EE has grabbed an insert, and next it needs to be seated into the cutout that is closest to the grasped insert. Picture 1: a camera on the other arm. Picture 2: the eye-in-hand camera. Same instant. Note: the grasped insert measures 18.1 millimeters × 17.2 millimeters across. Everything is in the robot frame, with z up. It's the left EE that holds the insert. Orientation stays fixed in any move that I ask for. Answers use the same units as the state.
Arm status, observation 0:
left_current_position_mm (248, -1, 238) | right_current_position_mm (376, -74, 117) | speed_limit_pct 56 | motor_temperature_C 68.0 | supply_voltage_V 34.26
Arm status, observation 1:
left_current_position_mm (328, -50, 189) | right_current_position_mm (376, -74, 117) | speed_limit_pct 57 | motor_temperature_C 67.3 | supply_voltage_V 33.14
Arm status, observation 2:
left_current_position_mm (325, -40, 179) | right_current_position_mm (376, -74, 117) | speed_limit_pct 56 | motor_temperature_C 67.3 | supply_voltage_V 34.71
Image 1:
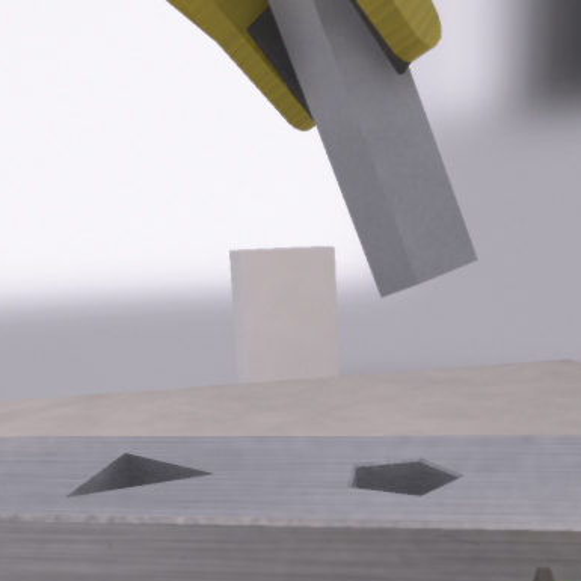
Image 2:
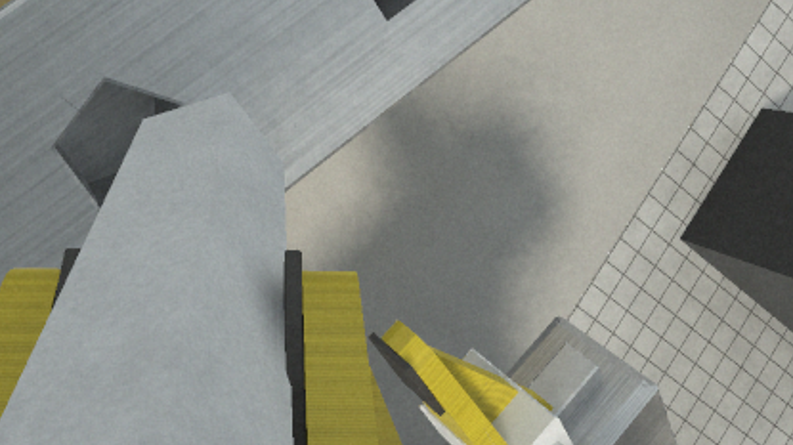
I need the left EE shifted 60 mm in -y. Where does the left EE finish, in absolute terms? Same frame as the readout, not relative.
(325, -100, 179)
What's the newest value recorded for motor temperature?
67.3 C
